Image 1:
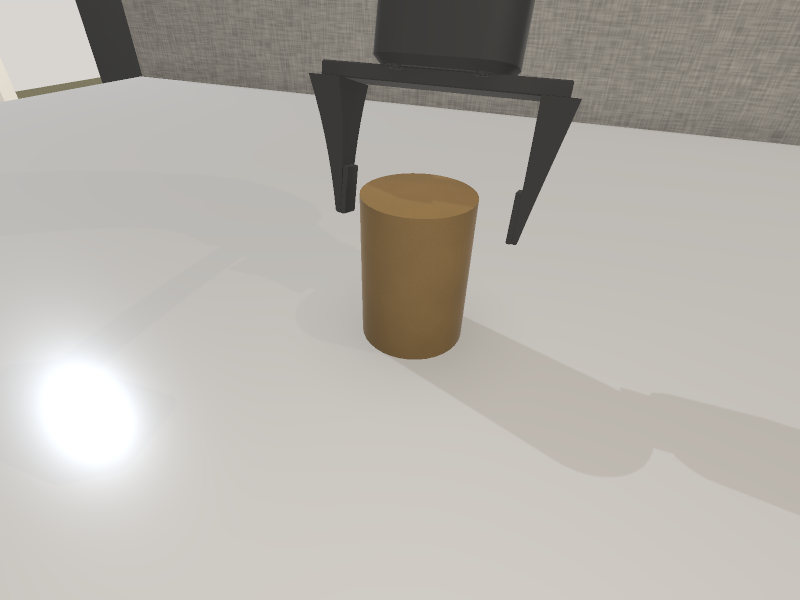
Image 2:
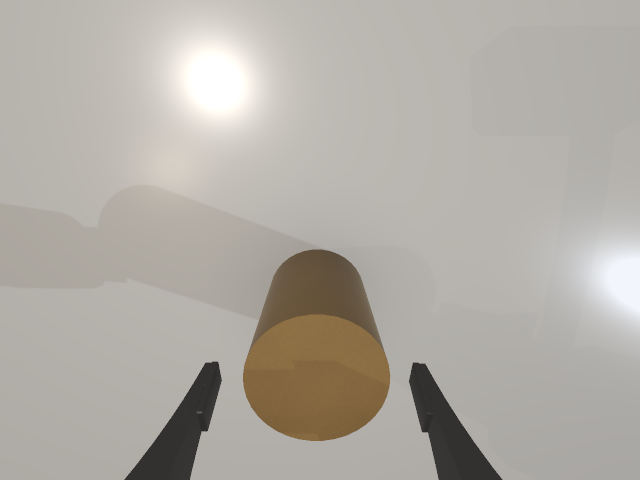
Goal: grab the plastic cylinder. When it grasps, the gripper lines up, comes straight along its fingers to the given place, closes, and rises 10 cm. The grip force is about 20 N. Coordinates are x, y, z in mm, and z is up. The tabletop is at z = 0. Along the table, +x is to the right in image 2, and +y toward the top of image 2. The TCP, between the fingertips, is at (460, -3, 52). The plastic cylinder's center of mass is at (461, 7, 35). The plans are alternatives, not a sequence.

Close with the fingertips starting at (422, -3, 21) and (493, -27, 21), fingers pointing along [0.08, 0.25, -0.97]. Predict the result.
It slips out as the fingers close.

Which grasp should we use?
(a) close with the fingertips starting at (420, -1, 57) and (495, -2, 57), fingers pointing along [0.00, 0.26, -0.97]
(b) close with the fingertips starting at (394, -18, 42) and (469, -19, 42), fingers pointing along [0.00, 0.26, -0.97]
(a)

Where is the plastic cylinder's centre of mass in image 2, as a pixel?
(316, 328)

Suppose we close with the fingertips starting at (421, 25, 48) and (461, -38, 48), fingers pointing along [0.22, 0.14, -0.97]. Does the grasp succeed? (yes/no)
no

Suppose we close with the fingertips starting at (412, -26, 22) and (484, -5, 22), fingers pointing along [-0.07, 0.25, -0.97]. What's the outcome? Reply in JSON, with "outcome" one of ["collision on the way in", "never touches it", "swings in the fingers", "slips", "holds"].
{"outcome": "collision on the way in"}

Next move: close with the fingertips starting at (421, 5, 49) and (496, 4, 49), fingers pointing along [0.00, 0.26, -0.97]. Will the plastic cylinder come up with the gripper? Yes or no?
Yes

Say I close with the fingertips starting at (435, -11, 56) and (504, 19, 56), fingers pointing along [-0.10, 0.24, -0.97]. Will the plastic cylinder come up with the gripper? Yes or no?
Yes

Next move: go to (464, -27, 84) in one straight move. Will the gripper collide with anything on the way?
No.

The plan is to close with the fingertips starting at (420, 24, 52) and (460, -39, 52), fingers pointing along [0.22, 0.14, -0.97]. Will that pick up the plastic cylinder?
No

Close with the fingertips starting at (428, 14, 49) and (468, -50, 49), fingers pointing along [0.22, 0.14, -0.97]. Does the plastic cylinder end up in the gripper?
No

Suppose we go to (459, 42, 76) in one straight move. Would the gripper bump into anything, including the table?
No.

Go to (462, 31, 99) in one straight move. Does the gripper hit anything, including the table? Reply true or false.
false
